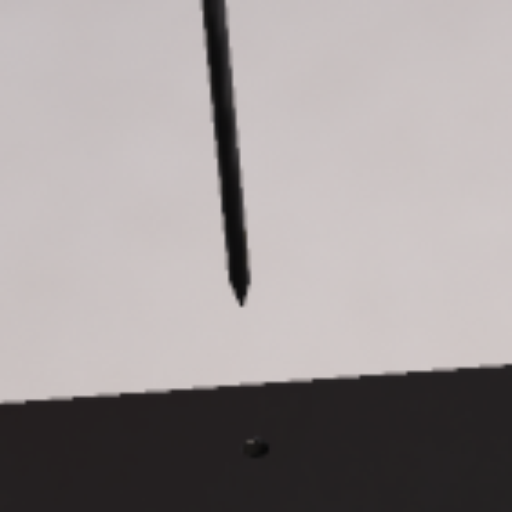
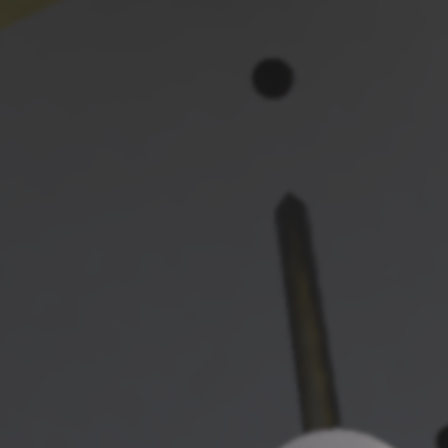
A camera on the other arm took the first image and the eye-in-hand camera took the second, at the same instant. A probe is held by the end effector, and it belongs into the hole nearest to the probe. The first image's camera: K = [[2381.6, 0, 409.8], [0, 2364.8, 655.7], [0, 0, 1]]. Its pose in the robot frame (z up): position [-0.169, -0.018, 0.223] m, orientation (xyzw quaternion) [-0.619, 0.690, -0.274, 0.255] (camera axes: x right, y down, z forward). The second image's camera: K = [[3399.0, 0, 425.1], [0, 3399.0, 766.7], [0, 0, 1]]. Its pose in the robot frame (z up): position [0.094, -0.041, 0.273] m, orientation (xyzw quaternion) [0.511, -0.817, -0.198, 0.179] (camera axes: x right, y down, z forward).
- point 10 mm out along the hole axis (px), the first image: (249, 375)
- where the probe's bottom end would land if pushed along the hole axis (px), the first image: (253, 451)
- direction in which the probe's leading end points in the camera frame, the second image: [-0.09, -0.53, 0.84]
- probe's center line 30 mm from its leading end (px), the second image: (320, 410)
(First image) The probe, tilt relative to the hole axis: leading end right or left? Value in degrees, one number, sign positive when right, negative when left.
1
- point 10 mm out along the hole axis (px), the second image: (280, 131)
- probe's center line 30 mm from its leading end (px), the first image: (217, 48)
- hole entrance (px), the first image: (255, 448)
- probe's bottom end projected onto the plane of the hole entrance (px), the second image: (272, 87)
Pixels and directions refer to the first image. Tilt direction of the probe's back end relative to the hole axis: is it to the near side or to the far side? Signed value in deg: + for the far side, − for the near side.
-1
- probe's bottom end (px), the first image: (242, 306)
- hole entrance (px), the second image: (272, 79)
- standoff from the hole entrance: 19.4 mm
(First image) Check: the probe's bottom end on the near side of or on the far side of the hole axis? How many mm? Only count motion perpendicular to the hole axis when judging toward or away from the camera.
near side, 0.5 mm
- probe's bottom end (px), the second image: (288, 193)
